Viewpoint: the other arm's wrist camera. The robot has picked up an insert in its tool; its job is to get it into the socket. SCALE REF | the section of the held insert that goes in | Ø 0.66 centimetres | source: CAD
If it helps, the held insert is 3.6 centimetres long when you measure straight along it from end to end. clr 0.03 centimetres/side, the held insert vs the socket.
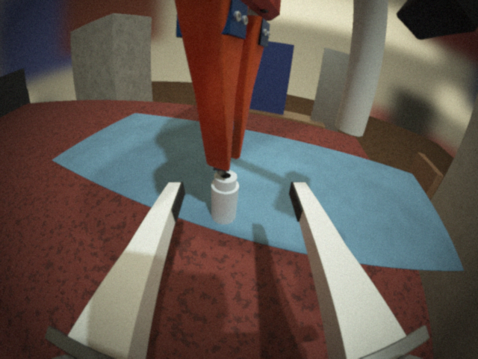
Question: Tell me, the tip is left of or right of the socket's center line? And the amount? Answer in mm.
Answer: 3 mm left

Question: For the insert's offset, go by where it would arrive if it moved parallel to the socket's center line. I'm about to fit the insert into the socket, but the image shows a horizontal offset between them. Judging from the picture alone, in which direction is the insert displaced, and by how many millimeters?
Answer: Left, 3 mm.

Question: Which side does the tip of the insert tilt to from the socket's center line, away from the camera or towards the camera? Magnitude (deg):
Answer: Hard to tell from this view: somewhere between 17° towards and 12° away. A closer look or another angle would help.

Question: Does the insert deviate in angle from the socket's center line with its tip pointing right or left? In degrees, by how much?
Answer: Can't tell exactly from this view: probably between 11° left and 19° right. I'd look again from closer, or from another side.
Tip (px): [221, 173]
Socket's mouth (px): [225, 175]
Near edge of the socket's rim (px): [225, 178]
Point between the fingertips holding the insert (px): [223, 161]
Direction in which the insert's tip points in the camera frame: [-0.10, 0.80, 0.60]
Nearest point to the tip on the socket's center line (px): [225, 175]
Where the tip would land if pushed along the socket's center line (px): [221, 173]
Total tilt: 2°
